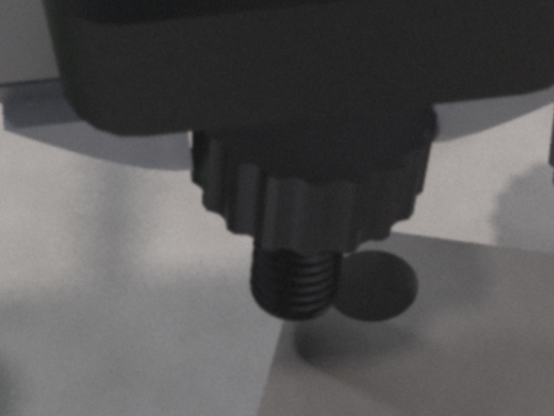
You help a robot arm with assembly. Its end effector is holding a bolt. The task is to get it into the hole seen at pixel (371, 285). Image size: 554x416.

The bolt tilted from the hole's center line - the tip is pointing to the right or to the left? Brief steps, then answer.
Tip at (293, 289)
50 mm back along its center line: (312, 124)
If it were straight, that would be at (285, 128)
The difference has a component of 26.8 px to the right
At about 5.05 px/mm, that's 26.8 / 5.05 = 5.3 mm
Its top leans asin(5.3 / 50) = 6° that way, so its tip points to the left
=> left

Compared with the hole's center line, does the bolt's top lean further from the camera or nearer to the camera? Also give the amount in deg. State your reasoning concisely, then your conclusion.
If it were straight, the bolt would be seen about 40° from end-on
It's seen about 41° from end-on
Its top leans 41 - 40 = 1° further from the camera, so its tip points nearer to the camera
=> 1° further

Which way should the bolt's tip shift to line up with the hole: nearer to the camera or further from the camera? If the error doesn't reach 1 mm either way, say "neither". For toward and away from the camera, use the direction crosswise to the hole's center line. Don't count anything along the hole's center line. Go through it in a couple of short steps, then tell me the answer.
Tip at (293, 289), hole at (371, 285)
Gap along the axis ≈ 8.8 mm
Pushed straight in, it lands at (294, 314)
Its miss has a component of 27.6 px nearer to the camera
Scale that way ≈ 3.44 px/mm
Offset = 27.6 / 3.44 = 8.0 mm
=> further
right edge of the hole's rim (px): (418, 284)
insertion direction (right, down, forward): [0.04, 0.58, 0.81]
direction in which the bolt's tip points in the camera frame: [-0.06, 0.60, 0.80]
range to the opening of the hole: 40.1 cm
